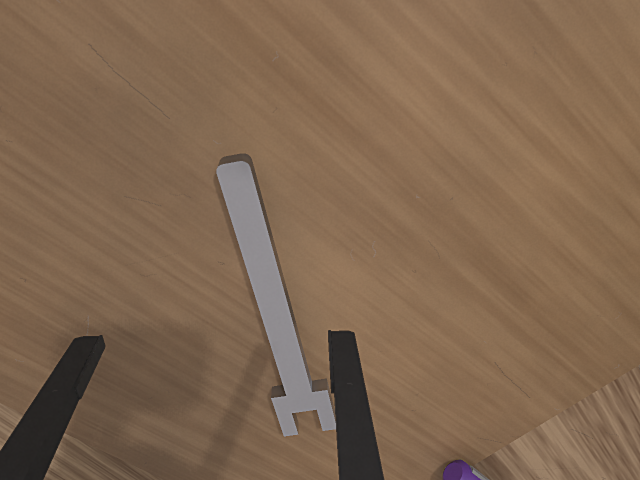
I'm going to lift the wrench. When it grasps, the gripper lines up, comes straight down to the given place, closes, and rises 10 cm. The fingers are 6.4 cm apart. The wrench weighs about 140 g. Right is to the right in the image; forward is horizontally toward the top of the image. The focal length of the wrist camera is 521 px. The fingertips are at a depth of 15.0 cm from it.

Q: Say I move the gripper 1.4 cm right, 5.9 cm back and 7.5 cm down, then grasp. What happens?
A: It's held firmly, and lifts cleanly.

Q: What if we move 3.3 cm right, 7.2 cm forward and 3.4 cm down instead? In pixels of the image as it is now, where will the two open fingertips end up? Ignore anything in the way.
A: [209, 52] and [445, 49]

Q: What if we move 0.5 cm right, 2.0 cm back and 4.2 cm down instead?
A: [164, 303] and [335, 300]

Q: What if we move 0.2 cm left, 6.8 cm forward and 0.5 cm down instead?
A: [37, 100] and [321, 96]

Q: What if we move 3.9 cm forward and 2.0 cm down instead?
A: [97, 185] and [326, 181]
